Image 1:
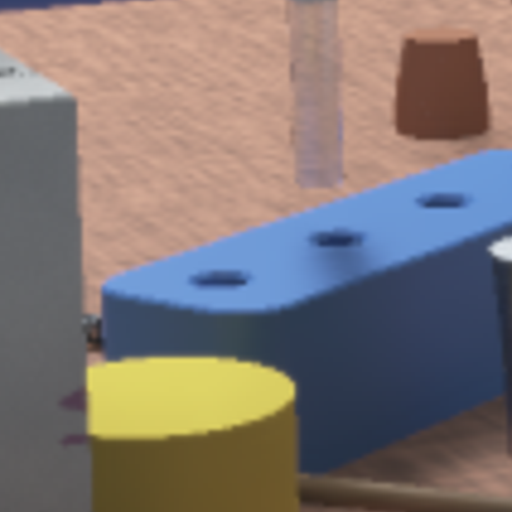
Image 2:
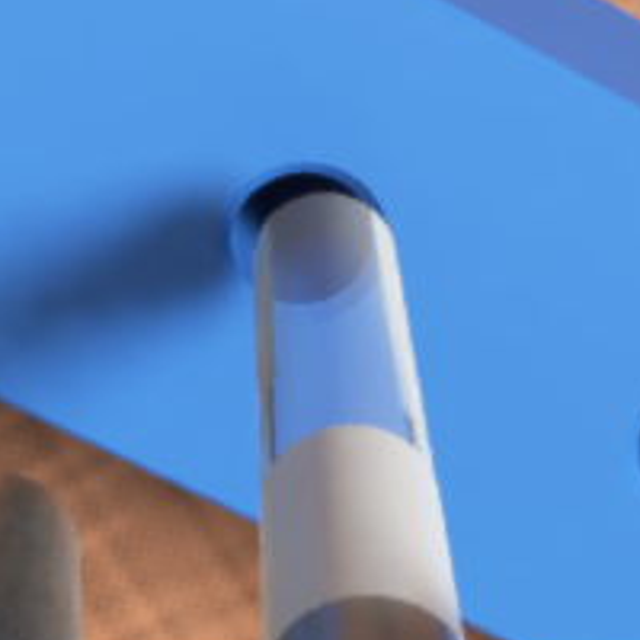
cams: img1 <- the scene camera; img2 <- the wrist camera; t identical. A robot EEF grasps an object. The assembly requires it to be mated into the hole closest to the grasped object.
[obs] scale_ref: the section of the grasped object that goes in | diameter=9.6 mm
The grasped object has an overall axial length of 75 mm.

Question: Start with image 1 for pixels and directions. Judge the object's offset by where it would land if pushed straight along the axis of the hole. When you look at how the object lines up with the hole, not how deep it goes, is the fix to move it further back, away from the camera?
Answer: No

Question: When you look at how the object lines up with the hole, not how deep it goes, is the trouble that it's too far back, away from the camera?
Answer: Yes

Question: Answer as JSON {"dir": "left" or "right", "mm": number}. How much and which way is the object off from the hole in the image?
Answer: {"dir": "left", "mm": 3}

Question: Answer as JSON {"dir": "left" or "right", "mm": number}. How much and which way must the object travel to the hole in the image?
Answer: {"dir": "right", "mm": 3}

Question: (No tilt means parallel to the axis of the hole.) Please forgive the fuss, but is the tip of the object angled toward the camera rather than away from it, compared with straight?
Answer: No
